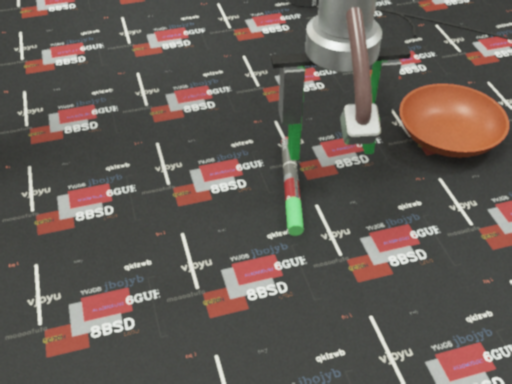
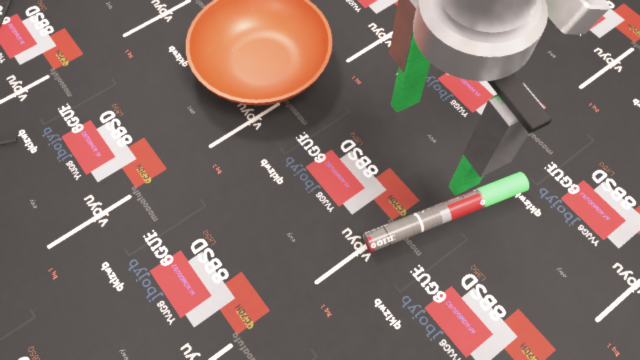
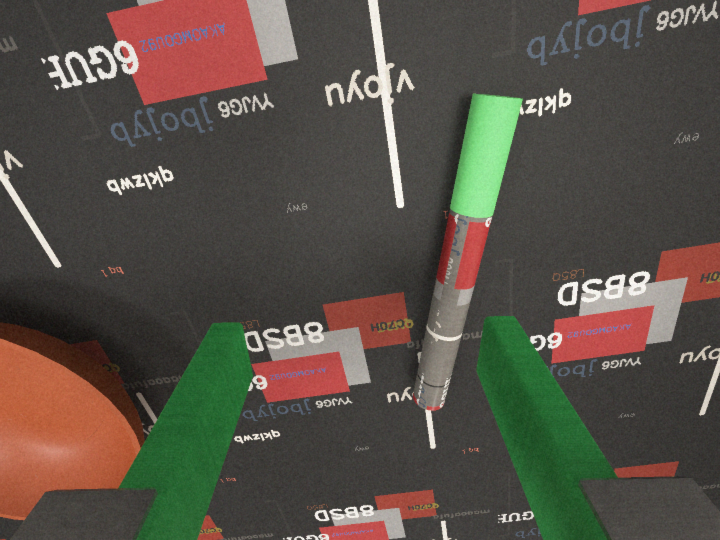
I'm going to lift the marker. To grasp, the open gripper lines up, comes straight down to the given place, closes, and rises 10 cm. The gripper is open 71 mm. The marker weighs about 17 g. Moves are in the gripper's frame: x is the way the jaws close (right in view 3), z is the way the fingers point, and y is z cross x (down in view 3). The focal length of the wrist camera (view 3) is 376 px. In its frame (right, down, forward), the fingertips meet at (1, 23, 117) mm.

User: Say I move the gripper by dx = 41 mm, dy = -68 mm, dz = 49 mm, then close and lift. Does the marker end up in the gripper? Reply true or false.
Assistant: true

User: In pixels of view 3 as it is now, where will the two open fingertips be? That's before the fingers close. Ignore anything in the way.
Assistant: (373, 95) and (582, 90)

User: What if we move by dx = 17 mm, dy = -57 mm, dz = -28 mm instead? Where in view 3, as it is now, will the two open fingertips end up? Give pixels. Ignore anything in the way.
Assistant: (252, 190) and (660, 180)

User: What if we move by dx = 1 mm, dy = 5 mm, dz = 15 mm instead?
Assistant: (265, 329) and (466, 324)

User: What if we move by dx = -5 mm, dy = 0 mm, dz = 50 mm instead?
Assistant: (268, 271) and (433, 267)
